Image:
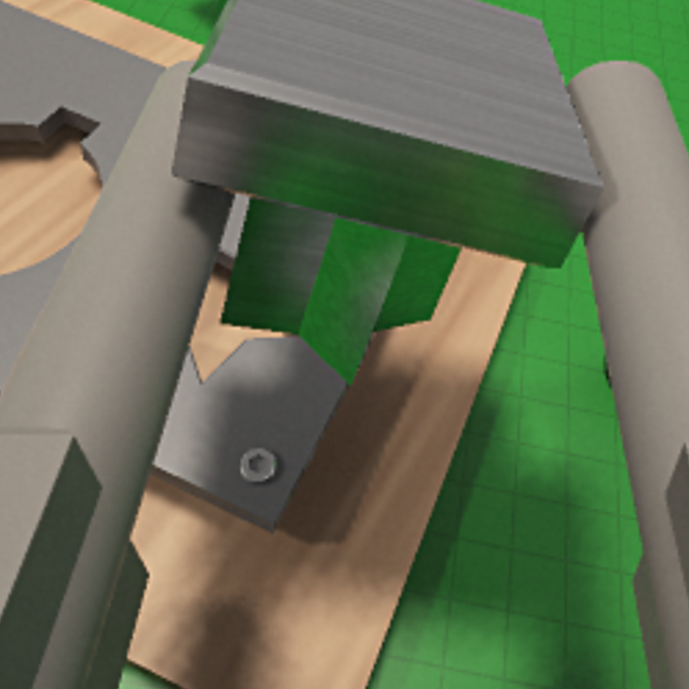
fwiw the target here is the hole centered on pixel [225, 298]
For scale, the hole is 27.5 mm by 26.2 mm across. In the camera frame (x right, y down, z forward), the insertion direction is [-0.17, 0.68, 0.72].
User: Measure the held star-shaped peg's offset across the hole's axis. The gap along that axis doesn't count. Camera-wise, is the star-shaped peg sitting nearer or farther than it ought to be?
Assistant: nearer
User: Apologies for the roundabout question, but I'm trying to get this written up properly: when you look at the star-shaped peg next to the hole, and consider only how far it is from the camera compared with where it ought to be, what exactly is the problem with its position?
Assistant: It's too close to the camera
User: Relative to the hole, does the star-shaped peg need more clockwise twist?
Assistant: Yes.
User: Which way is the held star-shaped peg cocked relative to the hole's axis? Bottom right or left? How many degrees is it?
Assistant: 10 degrees left
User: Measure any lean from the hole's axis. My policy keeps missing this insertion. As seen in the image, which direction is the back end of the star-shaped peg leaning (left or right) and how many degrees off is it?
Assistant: Right, 10 degrees
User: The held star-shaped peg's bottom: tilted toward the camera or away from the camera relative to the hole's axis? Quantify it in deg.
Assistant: 13 degrees toward
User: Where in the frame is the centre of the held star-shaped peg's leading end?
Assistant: (323,296)
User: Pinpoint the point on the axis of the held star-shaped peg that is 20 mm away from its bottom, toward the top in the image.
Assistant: (367,163)
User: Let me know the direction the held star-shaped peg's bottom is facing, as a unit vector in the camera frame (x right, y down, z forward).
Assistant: [-0.31, 0.80, 0.51]
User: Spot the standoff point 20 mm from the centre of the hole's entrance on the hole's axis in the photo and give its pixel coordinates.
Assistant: (223,218)
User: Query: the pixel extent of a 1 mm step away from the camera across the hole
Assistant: 5.3
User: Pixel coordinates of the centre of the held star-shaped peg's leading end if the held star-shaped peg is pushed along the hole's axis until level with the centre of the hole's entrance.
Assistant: (309,404)
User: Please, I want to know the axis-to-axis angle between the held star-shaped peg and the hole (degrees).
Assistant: 16
